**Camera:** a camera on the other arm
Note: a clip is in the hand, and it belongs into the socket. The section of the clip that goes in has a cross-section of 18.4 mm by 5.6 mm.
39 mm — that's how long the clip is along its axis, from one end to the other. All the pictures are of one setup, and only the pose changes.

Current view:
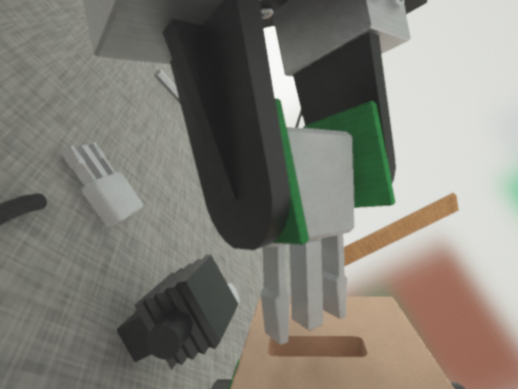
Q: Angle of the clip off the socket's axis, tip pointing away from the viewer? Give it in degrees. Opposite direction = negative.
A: -2.5
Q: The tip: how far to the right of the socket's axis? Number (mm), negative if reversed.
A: -1.9
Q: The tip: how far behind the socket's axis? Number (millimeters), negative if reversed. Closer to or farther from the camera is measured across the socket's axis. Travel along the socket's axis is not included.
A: -1.3
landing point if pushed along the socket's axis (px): [307, 349]
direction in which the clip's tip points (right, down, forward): [0.03, 1.00, -0.01]

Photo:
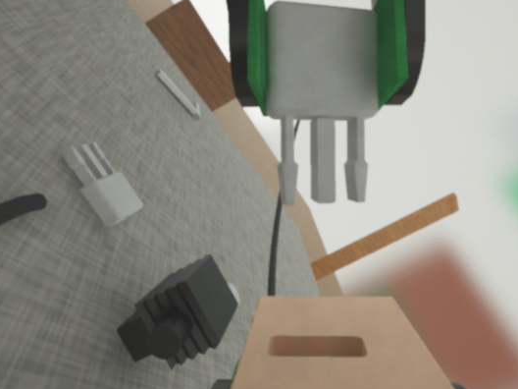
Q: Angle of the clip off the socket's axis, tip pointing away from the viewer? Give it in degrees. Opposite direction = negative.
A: 0.0
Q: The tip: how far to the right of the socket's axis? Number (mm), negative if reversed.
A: 1.4
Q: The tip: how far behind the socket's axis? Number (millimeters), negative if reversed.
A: 2.3
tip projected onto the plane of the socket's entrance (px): [323, 339]
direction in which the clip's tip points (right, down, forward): [0.01, 1.00, 0.04]

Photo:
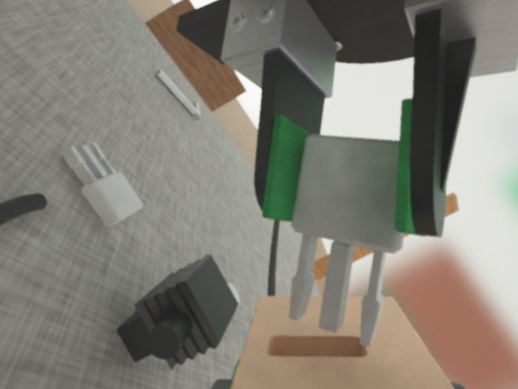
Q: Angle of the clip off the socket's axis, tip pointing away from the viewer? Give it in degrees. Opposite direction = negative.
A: -7.4
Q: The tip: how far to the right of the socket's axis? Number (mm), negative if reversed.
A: 2.9
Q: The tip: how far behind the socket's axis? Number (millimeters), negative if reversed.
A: -0.2
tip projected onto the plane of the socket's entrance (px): [330, 347]
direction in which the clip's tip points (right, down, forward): [-0.17, 0.98, -0.08]

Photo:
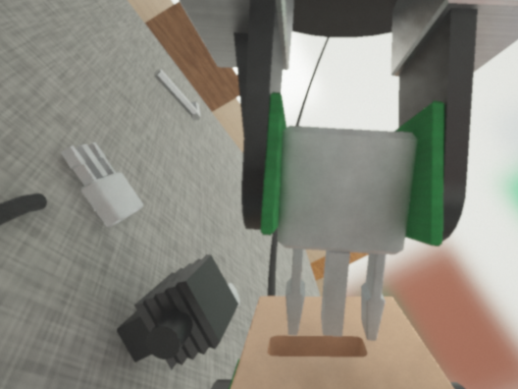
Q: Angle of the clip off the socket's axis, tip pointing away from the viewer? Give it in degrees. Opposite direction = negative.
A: 7.3
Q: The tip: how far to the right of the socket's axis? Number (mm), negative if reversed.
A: 2.8
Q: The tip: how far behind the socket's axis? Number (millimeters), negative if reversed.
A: -2.1
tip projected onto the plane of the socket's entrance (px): [330, 352]
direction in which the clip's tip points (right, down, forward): [-0.06, 0.98, 0.17]

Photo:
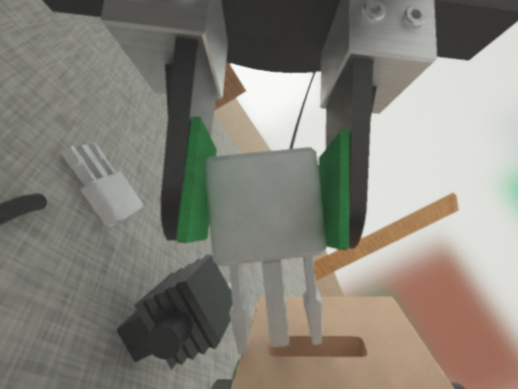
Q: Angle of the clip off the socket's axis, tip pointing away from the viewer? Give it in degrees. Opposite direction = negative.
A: -2.0
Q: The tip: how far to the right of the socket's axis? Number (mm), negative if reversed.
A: -7.4
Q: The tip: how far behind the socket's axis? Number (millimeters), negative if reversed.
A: 0.1
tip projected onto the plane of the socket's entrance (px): [280, 345]
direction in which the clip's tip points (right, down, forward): [0.10, 0.99, 0.00]

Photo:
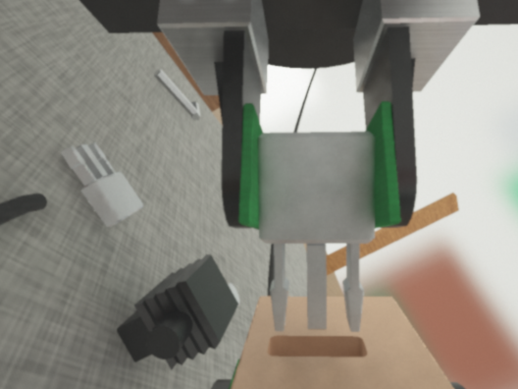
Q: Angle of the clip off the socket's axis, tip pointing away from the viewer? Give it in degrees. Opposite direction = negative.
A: 0.0
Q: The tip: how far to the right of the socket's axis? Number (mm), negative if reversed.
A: 0.0
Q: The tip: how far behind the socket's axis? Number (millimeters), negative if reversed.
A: 0.0
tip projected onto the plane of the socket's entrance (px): [316, 345]
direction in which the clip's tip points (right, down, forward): [0.01, 1.00, 0.04]

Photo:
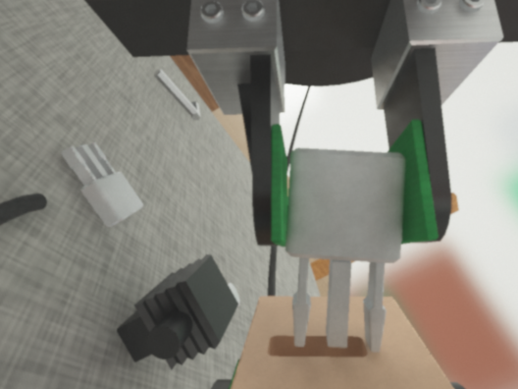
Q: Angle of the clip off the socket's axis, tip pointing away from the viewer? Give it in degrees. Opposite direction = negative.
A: -2.5
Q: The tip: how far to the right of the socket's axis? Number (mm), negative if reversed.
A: 3.8
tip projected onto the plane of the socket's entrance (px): [335, 346]
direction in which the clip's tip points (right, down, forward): [-0.06, 1.00, 0.00]

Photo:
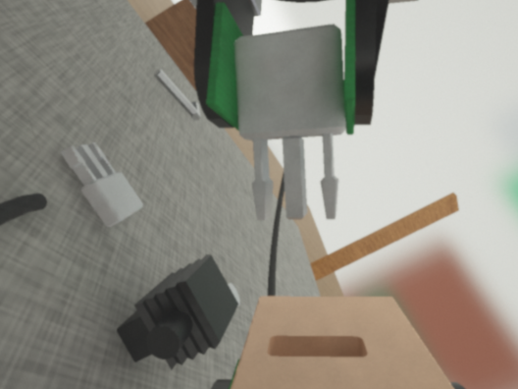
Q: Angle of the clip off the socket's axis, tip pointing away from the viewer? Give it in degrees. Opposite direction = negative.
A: 0.0
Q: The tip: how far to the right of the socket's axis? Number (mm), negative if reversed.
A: -3.9
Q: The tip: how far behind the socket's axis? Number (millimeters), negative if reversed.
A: 4.5
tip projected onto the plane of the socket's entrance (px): [298, 332]
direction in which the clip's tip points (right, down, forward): [0.05, 1.00, 0.03]
